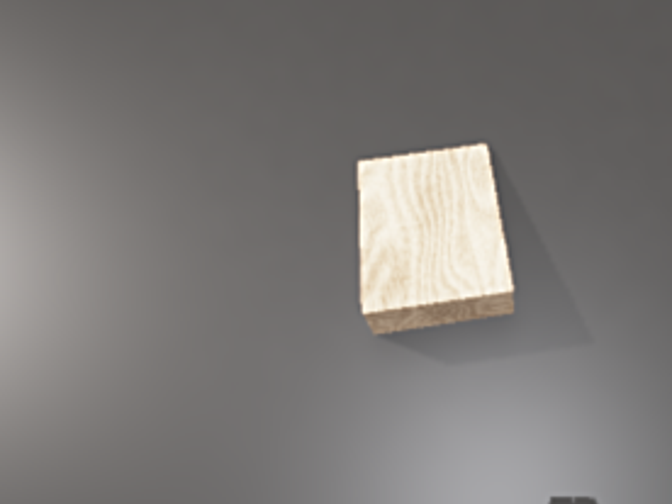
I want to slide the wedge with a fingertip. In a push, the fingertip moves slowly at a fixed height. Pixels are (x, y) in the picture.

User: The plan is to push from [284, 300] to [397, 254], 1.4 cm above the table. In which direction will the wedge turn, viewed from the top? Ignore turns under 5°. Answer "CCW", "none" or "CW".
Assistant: none

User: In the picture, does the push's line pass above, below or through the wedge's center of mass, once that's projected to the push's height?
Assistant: Through it
